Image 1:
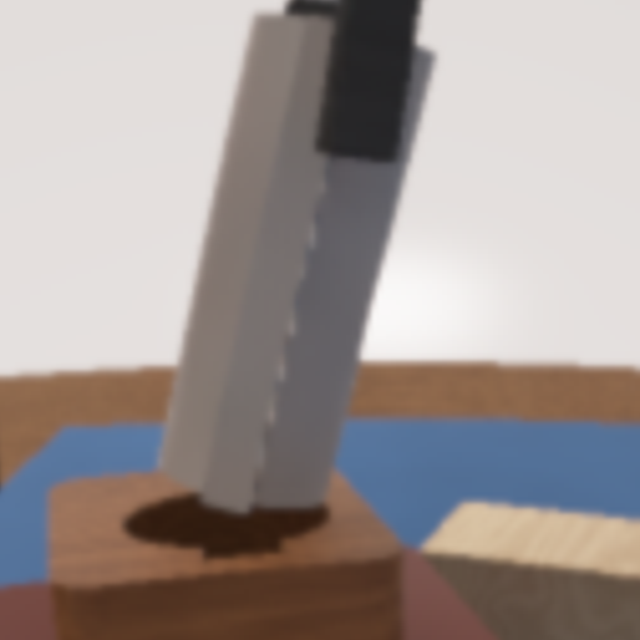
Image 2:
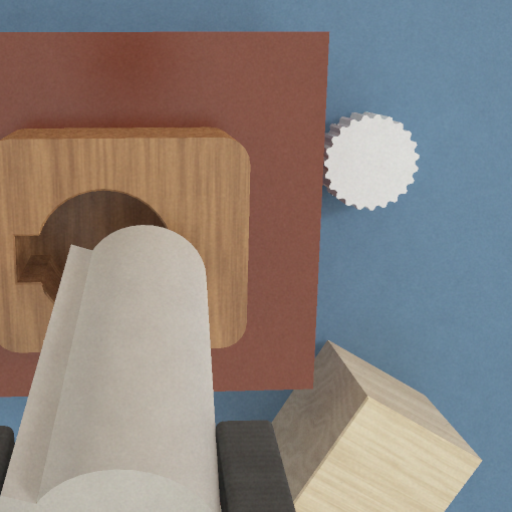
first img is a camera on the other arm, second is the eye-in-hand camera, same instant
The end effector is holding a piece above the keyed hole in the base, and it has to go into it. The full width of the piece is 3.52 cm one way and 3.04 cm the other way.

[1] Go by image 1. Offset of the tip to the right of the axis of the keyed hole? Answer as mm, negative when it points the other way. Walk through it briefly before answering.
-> Tip at x=242, y=478, keyed hole at x=226, y=516
Gap along the axis ≈ 3.8 mm
Pushed straight in, it lands at x=243, y=498
Its miss has a component of 18.7 px right
Scale that way ≈ 5.76 px/mm
Offset = 18.7 / 5.76 = 3.2 mm
So: 3.2

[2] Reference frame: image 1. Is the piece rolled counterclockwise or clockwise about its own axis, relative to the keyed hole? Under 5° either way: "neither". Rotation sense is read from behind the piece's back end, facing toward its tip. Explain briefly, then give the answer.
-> Across its tip, its midline runs from x=161, y=459 to x=325, y=498
Matched to the keyed hole, that would run from x=159, y=466 to x=324, y=490
So it's rolled about 17° clockwise
So: clockwise

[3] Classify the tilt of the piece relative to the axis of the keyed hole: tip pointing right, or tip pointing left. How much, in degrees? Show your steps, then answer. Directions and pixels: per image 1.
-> Tip at x=242, y=478
50 mm back along its center line: x=304, y=203
If it were straight, that would be at x=230, y=197
The difference has a component of 73.8 px right
At about 6.05 px/mm, that's 73.8 / 6.05 = 12.2 mm
Its back end leans asin(12.2 / 50) = 14° that way, so its tip points left
So: 14° left

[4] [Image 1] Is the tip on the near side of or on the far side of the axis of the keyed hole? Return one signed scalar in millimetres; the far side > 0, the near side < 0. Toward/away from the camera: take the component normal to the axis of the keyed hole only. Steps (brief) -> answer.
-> Image 1: tip at x=242, y=478, keyed hole at x=226, y=516
Image 2: tip at x=145, y=279, keyed hole at x=104, y=258
Let g be the gap along the axis, d the offset away from image 1's camera, and s the offset to the right in image 1
s ≈ 3.2 mm
In image 1 it looks 6.7 mm out along the axis: 0.96 g + 0.28 d = 6.7
In image 2 it looks 10.8 mm across the axis (right is positive): 1.0 d + 0.02 s = 10.8
Solving: g = 3.8 mm, d = 10.7 mm
So: 10.7

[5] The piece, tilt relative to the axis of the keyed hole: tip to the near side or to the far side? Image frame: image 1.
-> far side

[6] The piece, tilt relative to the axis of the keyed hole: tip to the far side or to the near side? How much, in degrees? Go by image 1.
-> 2° to the far side
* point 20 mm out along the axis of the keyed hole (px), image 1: x=220, y=402
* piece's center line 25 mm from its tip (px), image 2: x=140, y=337
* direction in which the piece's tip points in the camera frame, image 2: [0.01, -0.46, 0.89]
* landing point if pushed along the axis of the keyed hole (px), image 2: x=145, y=275
